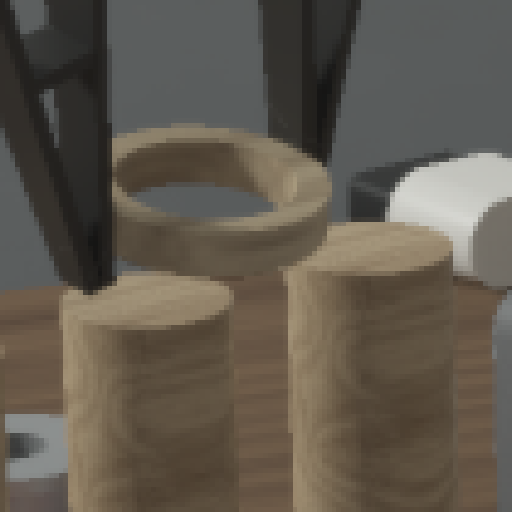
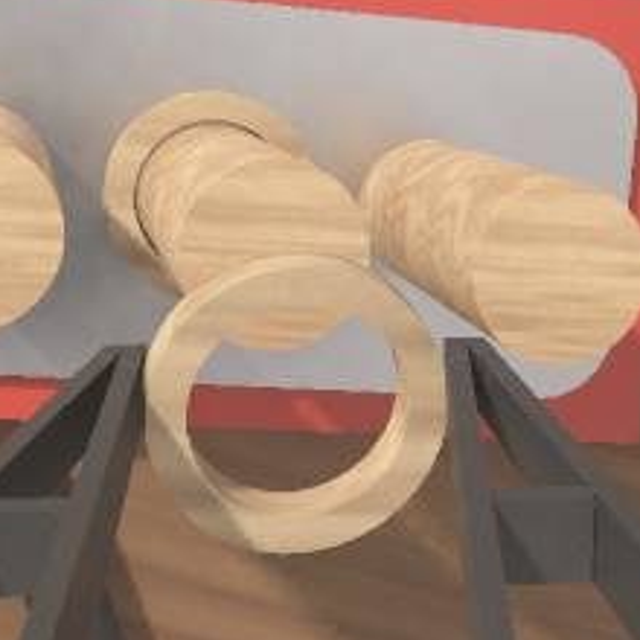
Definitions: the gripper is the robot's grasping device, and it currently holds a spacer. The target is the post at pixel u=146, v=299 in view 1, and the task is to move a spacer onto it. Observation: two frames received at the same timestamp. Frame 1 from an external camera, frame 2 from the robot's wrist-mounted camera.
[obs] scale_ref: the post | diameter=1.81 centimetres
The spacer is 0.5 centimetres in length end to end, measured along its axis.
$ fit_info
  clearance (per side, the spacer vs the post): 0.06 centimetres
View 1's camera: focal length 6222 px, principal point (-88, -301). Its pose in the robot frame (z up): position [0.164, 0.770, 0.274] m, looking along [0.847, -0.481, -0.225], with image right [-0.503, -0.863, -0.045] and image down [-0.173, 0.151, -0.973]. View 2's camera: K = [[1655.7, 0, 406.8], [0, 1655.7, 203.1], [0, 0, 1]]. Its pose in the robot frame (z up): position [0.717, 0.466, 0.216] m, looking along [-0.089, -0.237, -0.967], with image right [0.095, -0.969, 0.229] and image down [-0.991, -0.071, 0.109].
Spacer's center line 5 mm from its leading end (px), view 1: (205, 179)
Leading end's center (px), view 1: (202, 224)
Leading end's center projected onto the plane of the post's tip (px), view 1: (206, 324)
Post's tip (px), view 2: (274, 255)
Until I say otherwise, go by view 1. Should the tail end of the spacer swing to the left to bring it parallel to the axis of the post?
Yes
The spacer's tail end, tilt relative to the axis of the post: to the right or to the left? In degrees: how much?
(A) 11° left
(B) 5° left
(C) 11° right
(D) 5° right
D
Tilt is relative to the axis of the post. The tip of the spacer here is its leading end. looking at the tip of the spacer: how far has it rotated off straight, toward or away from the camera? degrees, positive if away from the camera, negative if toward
+7°
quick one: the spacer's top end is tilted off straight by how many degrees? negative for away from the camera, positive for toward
+7°
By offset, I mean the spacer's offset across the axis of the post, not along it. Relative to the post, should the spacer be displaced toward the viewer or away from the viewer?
Away from the viewer
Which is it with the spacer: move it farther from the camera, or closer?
Move it farther from the camera, 8.6 mm.
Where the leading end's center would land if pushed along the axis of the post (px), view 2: (271, 366)
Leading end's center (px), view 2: (290, 391)
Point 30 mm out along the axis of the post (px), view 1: (136, 23)
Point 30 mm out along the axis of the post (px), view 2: (335, 310)
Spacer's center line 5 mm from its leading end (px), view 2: (299, 413)
